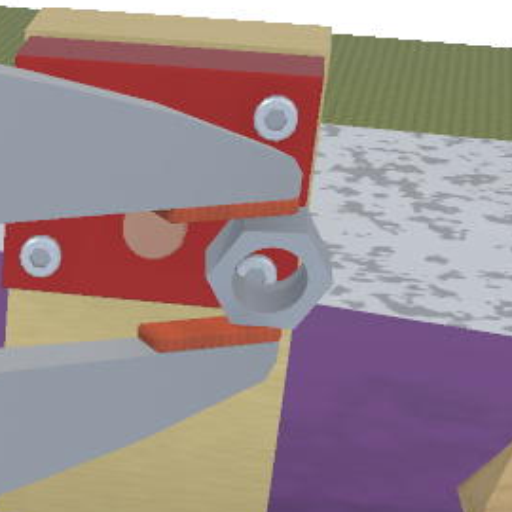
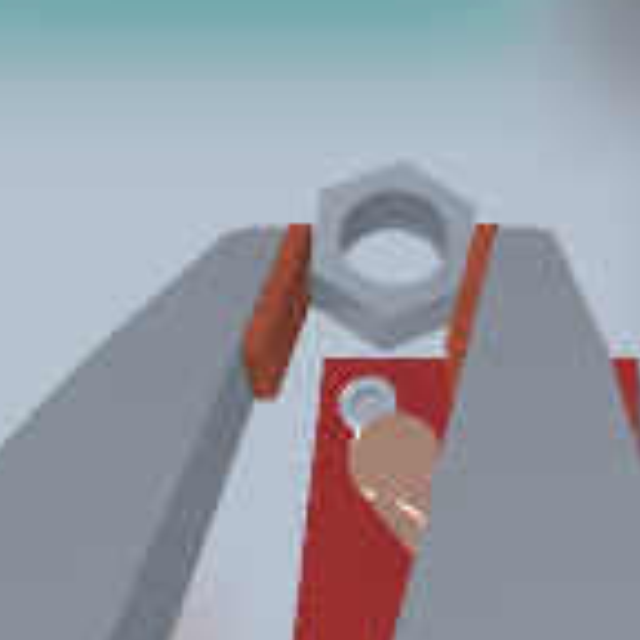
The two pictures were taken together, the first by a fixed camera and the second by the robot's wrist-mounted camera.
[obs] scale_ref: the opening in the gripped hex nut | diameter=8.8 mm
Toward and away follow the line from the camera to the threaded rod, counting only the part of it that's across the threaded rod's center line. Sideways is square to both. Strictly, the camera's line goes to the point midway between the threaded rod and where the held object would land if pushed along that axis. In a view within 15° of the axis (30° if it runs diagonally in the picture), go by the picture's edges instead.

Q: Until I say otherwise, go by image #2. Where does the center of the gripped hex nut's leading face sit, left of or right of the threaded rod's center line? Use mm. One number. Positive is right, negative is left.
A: 7.7
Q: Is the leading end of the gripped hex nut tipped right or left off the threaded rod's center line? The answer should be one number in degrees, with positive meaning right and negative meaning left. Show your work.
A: Leading end at [392, 275]
10 mm back along its center line: [396, 217]
If it were straight, that would be at [366, 227]
The difference has a component of 30.3 px right
At about 12.67 px/mm, that's 30.3 / 12.67 = 2.4 mm
Its rear end leans asin(2.4 / 10) = 14° that way, so its leading end points left
So: -14
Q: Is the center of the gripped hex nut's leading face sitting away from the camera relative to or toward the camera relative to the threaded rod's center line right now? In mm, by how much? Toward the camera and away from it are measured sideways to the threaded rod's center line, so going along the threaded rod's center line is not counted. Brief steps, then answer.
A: Image #2: leading end at [392, 275], threaded rod at [392, 455]
Image #1: leading end at [267, 251], threaded rod at [153, 229]
Let g be the gap along the axis, d the offset away from image #2's camera, and s the offset to the right in image #2
s ≈ 7.7 mm
In image #2 it looks 12.5 mm out along the axis: 0.36 g + 0.93 d - 0.07 s = 12.5
In image #1 it looks -1.1 mm out along the axis: 0.28 g - 0.67 d + 0.68 s = -1.1
Solving: g = 5.7 mm, d = 11.8 mm
So: away, 11.8 mm
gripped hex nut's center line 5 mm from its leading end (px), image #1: [269, 273]
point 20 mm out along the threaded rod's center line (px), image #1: [138, 277]
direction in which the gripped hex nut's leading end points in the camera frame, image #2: [-0.22, 0.47, 0.85]
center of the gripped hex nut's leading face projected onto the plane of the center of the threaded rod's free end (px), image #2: [405, 299]
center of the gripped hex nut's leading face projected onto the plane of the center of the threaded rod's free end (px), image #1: [269, 238]
